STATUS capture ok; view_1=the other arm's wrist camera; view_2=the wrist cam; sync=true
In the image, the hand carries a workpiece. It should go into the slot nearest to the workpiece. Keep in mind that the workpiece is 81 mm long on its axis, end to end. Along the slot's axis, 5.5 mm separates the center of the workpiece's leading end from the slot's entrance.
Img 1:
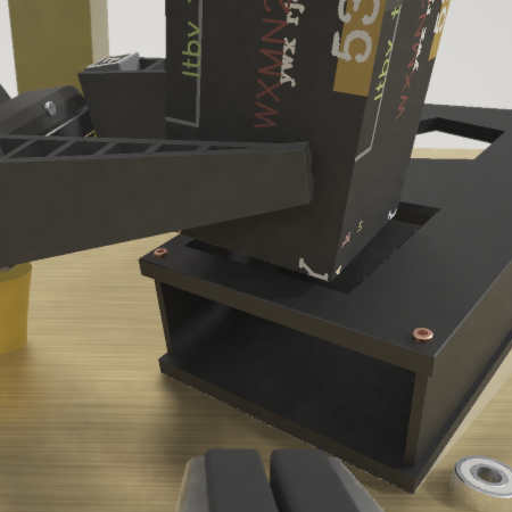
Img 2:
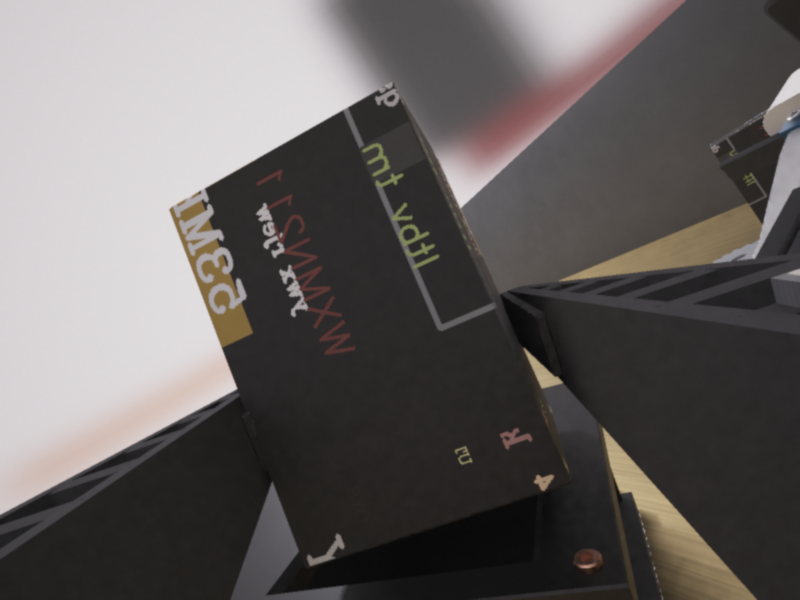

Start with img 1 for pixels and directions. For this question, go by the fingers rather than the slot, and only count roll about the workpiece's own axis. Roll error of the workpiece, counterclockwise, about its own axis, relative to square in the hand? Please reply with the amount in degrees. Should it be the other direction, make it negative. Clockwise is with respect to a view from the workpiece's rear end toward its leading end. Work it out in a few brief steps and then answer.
Across its leading end, its midline runs from (213, 201) to (367, 245)
Square in the fingers, that would run from (206, 206) to (371, 238)
So it's rolled about 11° clockwise
=> -11
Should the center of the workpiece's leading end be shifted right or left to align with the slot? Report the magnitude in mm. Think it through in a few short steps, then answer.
Leading end at (285, 221), slot at (311, 227)
Gap along the axis ≈ 5.5 mm
Pushed straight in, it lands at (285, 237)
Its miss has a component of 26.2 px left
Scale that way ≈ 3.06 px/mm
Offset = 26.2 / 3.06 = 8.6 mm
=> Right, 8.6 mm
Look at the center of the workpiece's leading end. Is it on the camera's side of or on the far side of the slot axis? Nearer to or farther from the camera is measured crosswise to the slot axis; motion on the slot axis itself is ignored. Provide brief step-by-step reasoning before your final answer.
Img 1: leading end at (285, 221), slot at (311, 227)
Img 2: leading end at (450, 476), slot at (425, 495)
Let g be the gap along the axis, d the offset away from img 1's camera, and s the offset to the right in img 1
s ≈ -8.6 mm
In img 1 it looks 2.2 mm out along the axis: 0.9 g + 0.44 d + 0.01 s = 2.2
In img 2 it looks 7.1 mm across the axis (right is positive): -0.99 d - 0.13 s = 7.1
Solving: g = 5.5 mm, d = -6.0 mm
=> Camera's side
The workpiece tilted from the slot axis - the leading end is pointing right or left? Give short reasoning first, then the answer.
Leading end at (285, 221)
50 mm back along its center line: (306, 52)
If it were straight, that would be at (280, 53)
The difference has a component of 26.9 px right
At about 3.74 px/mm, that's 26.9 / 3.74 = 7.2 mm
Its rear end leans asin(7.2 / 50) = 8° that way, so its leading end points left
=> Left
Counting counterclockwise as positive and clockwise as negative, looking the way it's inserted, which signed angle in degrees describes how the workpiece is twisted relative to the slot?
7°
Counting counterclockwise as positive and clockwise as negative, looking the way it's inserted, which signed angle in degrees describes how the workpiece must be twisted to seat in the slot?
-7°
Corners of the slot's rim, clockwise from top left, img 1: (191, 244), (287, 183), (432, 210), (345, 289)
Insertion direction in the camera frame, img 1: [0.13, 0.80, 0.59]
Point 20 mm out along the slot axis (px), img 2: (398, 423)
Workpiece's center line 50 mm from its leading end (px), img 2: (370, 288)
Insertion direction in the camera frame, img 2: [0.36, 0.93, 0.04]
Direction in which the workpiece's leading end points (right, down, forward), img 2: [0.39, 0.92, -0.10]
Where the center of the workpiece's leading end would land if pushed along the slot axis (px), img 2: (457, 497)
